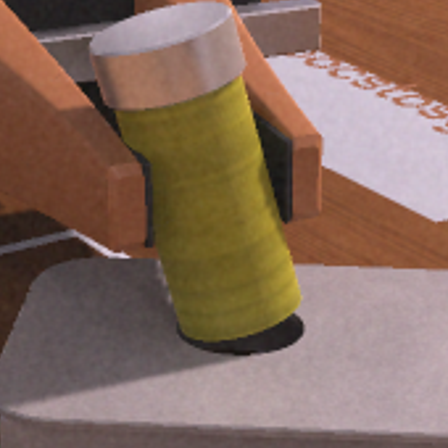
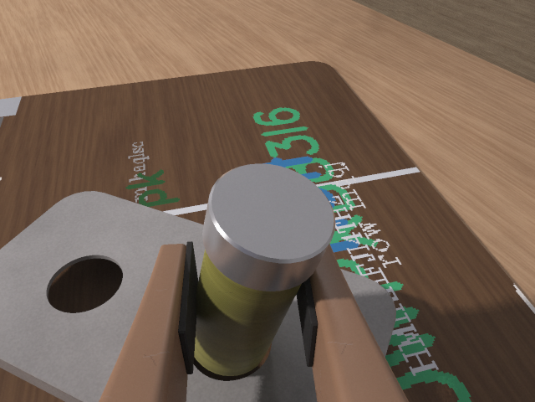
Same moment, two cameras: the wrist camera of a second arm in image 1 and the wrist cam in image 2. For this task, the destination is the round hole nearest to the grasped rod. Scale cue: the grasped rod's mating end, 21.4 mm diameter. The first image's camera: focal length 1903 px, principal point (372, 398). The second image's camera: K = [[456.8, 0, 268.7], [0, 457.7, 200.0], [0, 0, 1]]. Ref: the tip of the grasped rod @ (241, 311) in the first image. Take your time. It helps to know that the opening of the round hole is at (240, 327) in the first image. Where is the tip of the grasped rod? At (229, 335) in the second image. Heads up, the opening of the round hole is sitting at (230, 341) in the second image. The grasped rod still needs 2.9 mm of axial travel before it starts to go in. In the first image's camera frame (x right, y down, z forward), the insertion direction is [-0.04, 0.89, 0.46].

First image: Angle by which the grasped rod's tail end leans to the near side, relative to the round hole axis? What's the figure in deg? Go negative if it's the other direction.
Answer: -1
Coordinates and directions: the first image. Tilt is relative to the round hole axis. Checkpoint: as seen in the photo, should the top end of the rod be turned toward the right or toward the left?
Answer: right
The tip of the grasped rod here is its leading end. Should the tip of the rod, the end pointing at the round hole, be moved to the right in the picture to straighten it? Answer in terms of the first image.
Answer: No
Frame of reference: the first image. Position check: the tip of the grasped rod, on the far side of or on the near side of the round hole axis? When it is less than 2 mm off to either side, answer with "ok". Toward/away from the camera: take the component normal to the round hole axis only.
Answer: ok
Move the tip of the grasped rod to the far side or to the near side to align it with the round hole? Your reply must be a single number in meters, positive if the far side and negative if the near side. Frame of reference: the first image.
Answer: -0.0001
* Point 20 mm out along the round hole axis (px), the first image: (240, 219)
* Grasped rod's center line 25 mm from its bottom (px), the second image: (246, 284)
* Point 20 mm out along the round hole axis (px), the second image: (224, 294)
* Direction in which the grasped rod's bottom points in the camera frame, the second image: [-0.22, 0.66, 0.71]
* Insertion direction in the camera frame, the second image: [0.01, 0.76, 0.65]
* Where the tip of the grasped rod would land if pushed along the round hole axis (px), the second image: (229, 341)
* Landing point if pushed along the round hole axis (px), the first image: (241, 327)
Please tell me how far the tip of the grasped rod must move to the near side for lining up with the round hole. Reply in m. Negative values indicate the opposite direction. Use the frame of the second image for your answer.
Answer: 0.0000
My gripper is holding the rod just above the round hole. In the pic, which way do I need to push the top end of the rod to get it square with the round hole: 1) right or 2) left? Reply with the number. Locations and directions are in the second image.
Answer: 2
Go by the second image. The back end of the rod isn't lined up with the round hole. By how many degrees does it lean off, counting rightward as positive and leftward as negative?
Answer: +12°
